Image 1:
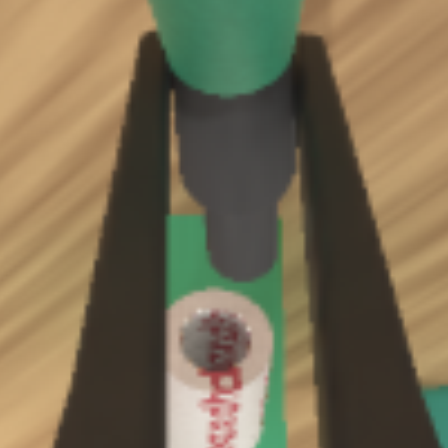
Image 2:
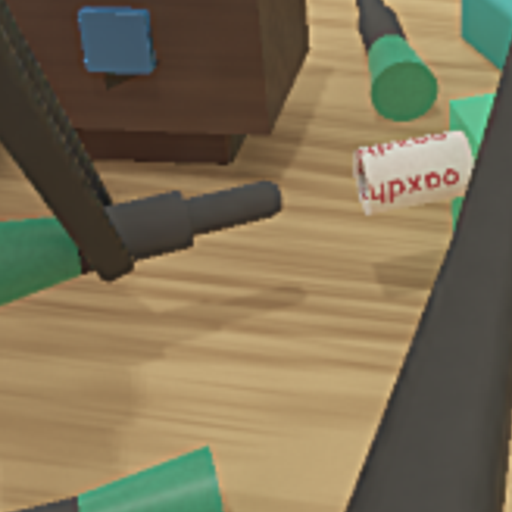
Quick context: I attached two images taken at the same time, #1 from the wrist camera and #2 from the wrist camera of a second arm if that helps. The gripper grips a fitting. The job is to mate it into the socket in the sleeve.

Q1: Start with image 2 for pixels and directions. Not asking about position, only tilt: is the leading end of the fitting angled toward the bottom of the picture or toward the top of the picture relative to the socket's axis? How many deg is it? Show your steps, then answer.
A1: Leading end at (278, 196)
30 mm back along its center line: (61, 248)
If it were straight, that would be at (58, 238)
The difference has a component of 9.9 px toward the bottom of the picture
At about 7.39 px/mm, that's 9.9 / 7.39 = 1.3 mm
Its tail end leans asin(1.3 / 30) = 2° that way, so its leading end points toward the top of the picture
=> 2° up
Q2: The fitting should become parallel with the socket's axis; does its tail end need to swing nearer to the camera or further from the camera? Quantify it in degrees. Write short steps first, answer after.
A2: If it were straight, the fitting would be seen about 82° from end-on
It's seen about 78° from end-on
Its tail end leans 82 - 78 = 4° nearer to the camera, so its leading end points further from the camera
=> 4° further
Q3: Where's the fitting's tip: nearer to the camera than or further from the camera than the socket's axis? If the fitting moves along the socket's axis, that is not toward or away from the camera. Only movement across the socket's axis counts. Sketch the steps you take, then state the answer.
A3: Image 2: leading end at (278, 196), socket at (362, 182)
Image 1: leading end at (243, 260), socket at (215, 340)
Let g be the gap along the axis, d the offset away from image 2's camera, and s the offset downward in image 2
s ≈ -0.3 mm
In image 2 it looks 12.0 mm out along the axis: 0.98 g + 0.2 d = 12.0
In image 1 it looks 1.7 mm across the axis (right is positive): 0.8 d - 0.59 s = 1.7
Solving: g = 11.9 mm, d = 1.9 mm
=> further
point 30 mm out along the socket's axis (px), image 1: (231, 139)
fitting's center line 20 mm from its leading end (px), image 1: (234, 115)
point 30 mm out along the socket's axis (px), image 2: (149, 223)
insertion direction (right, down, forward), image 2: [0.92, -0.16, 0.36]
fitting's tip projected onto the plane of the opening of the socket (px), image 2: (359, 180)
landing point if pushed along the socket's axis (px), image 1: (236, 332)
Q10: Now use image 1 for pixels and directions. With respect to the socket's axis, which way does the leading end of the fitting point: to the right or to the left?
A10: right
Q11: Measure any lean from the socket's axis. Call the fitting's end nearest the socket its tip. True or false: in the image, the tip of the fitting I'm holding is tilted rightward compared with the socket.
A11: True
